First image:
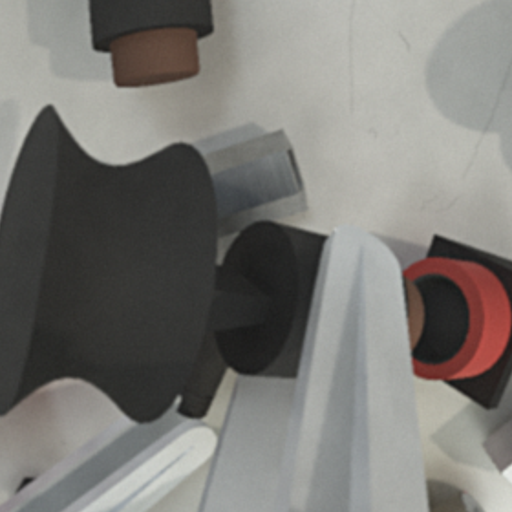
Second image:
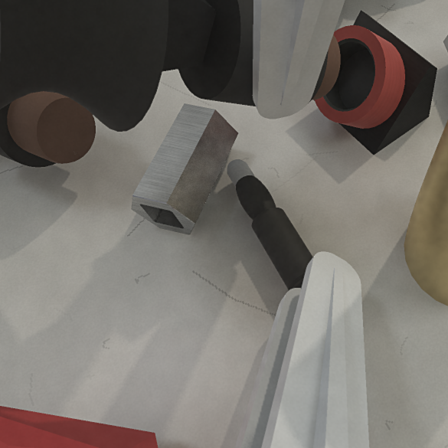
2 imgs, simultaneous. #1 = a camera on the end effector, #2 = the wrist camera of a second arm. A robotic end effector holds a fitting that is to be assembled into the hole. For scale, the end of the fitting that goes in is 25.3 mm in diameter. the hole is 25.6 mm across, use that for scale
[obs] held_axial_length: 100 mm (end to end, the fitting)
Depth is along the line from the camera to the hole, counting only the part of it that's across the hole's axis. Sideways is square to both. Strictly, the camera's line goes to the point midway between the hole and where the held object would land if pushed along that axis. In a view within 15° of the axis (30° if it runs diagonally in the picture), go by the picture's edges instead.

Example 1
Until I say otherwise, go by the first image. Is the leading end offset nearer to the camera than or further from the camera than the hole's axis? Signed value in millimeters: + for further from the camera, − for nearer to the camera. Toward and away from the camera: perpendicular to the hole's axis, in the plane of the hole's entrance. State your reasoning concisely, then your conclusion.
The first image: leading end at [390, 318], hole at [431, 319]
The second image: leading end at [316, 63], hole at [346, 75]
Let g be the gap along the axis, d the offset away from the first image's camera, and s the offset downward in the first image
s ≈ 0.0 mm
In the first image it looks 11.2 mm out along the axis: 0.59 g + 0.8 d = 11.2
In the second image it looks 0.0 mm across the axis (down is positive): 0.99 d - 0.17 s = 0.0
Solving: g = 19.0 mm, d = 0.0 mm
Answer: 0.0
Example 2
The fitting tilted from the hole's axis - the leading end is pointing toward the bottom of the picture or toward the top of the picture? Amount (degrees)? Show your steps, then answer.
Leading end at [390, 318]
50 mm back along its center line: [233, 294]
If it were straight, that would be at [241, 316]
The difference has a component of 22.5 px toward the top of the picture
At about 4.57 px/mm, that's 22.5 / 4.57 = 4.9 mm
Its rear end leans asin(4.9 / 50) = 6° that way, so its leading end points toward the bottom of the picture
Answer: 6° down
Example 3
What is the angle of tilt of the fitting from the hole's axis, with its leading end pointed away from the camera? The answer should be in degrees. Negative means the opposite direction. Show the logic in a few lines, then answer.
If it were straight, the fitting would be seen about 40° from end-on
It's seen about 44° from end-on
Its rear end leans 44 - 40 = 4° further from the camera, so its leading end points nearer to the camera
Answer: -4
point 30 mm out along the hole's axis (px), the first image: [363, 318]
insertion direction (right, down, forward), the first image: [0.65, 0.04, 0.76]
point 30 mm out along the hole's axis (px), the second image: [296, 55]
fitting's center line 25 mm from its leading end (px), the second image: [261, 49]
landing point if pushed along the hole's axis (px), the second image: [346, 75]
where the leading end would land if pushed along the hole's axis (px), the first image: [431, 319]
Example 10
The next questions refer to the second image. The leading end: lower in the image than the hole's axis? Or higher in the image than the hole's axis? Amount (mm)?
0.0 mm
